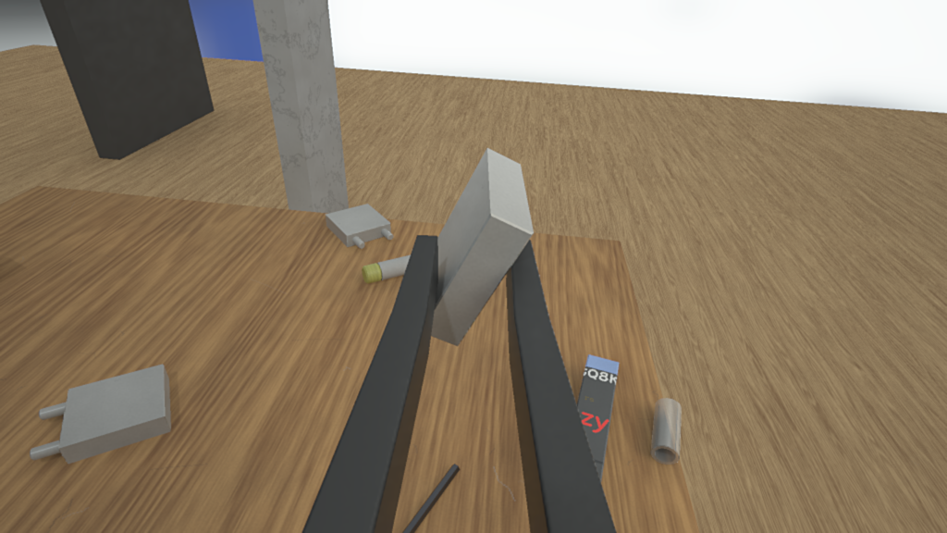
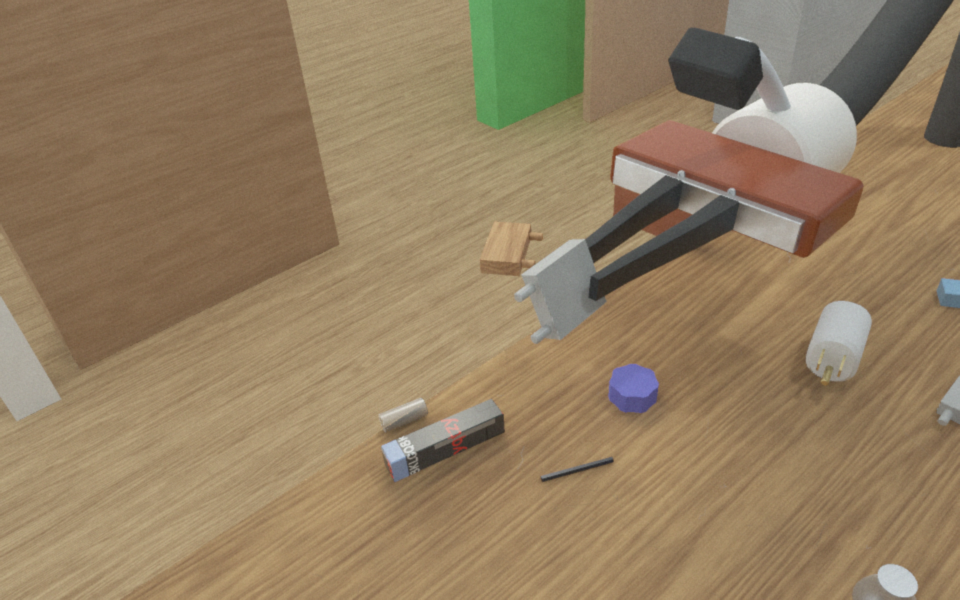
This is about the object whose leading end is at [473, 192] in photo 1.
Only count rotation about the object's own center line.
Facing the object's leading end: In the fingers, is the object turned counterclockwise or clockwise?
counterclockwise
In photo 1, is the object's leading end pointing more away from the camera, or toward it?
away
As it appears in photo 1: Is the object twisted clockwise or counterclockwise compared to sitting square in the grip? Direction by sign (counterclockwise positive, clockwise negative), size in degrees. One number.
-25
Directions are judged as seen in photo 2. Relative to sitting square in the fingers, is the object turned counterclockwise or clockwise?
counterclockwise
